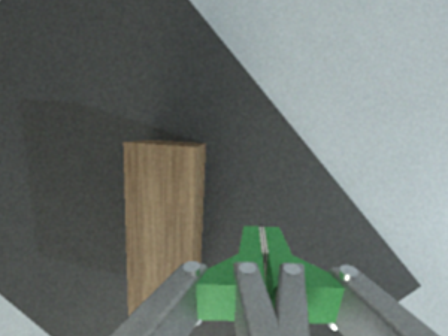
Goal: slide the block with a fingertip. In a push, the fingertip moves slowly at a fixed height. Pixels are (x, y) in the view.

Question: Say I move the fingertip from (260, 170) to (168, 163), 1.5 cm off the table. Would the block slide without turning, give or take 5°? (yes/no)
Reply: no
